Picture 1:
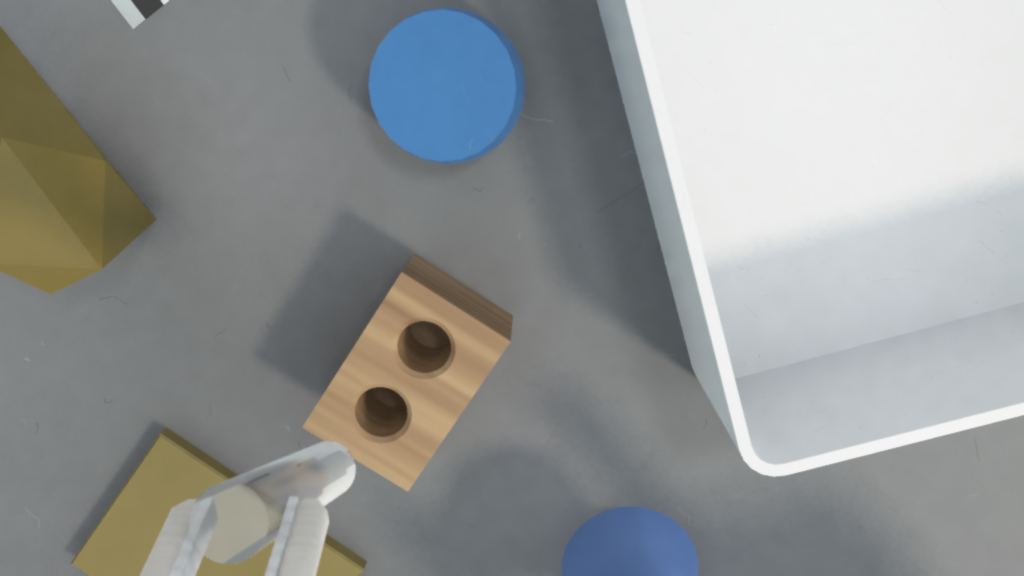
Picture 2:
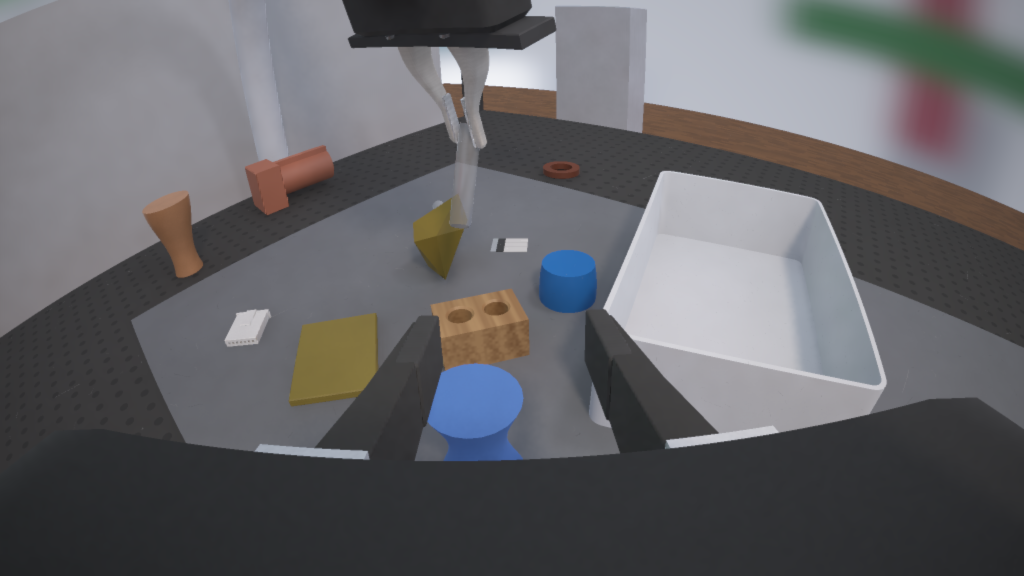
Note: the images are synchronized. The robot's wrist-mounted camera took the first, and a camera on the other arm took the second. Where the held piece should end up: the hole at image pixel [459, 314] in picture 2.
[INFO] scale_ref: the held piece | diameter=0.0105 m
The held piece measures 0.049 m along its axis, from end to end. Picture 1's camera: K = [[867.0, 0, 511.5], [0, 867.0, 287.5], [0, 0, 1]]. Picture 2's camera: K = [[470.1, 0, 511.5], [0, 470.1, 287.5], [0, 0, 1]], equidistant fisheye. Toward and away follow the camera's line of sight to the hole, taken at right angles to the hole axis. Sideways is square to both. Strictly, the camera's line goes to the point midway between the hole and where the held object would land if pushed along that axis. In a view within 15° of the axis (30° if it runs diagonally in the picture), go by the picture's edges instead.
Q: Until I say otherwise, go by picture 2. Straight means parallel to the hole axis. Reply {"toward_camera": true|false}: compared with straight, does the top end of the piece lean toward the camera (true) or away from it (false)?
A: {"toward_camera": false}

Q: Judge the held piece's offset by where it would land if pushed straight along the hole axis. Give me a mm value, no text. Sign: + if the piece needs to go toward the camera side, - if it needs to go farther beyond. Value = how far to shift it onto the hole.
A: 5.8

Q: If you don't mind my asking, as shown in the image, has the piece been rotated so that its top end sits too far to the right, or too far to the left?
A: Its top end sits 11° too far to the right.

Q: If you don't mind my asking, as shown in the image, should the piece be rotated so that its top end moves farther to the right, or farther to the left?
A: Its top end should move 11° farther to the left.

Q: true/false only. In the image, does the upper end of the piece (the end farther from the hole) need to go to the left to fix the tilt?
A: true

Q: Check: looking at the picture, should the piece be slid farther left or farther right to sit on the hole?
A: Farther left

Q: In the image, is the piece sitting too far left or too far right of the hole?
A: Right
